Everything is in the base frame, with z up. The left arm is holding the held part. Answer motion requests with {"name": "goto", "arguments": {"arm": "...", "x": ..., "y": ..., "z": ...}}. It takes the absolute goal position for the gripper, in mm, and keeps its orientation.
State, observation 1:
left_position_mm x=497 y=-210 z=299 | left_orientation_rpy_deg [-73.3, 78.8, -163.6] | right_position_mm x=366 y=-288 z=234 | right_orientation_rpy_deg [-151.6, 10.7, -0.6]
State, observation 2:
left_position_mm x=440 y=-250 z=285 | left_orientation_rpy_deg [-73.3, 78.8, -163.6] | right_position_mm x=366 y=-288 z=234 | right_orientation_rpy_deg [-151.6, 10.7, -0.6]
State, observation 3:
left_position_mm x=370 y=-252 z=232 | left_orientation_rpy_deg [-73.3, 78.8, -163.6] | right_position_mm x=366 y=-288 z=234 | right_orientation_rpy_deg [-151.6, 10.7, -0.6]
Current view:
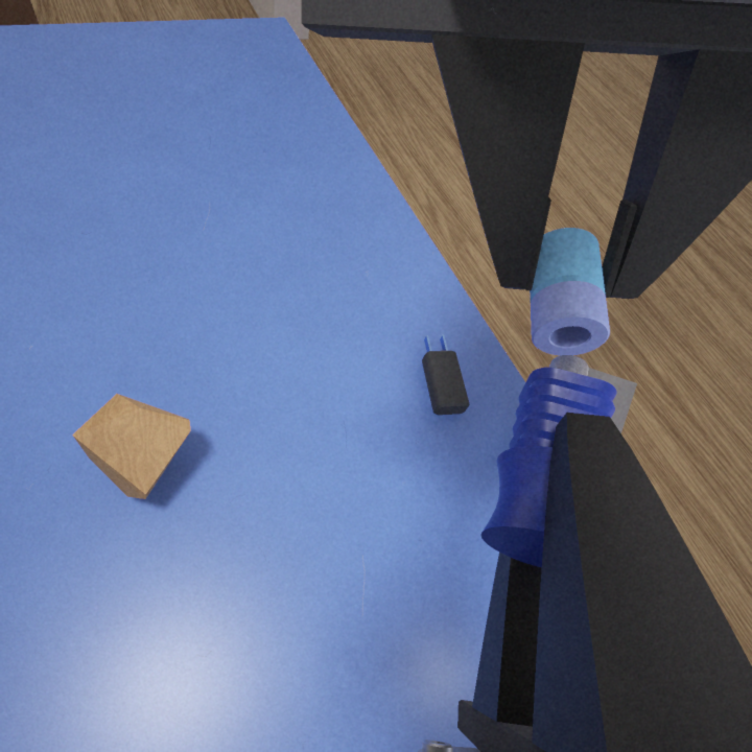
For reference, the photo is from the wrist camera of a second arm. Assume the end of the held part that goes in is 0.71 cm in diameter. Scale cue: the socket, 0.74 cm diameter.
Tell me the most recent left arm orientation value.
[-73.3, 78.8, -163.6]

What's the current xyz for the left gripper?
x=370 y=-252 z=232
